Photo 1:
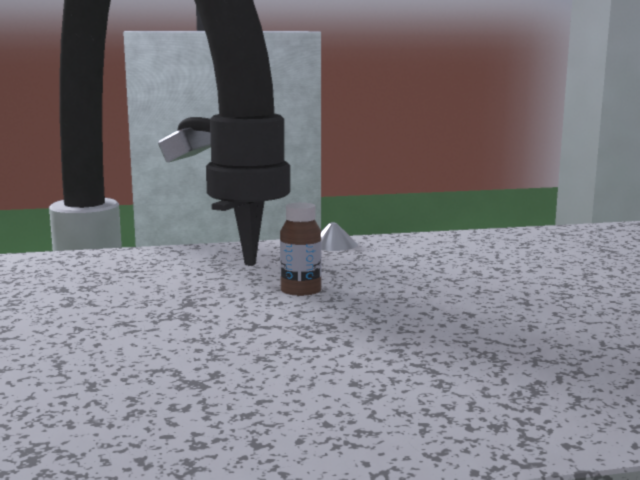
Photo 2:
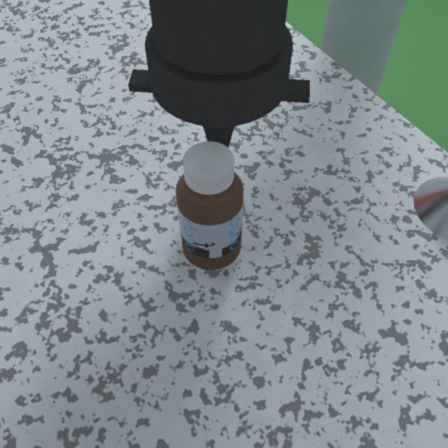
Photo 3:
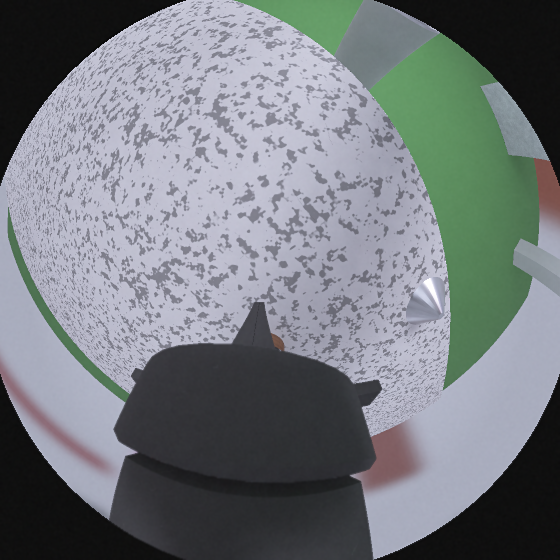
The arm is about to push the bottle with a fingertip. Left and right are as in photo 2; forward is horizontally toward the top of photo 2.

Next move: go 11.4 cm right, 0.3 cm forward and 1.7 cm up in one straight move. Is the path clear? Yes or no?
Yes
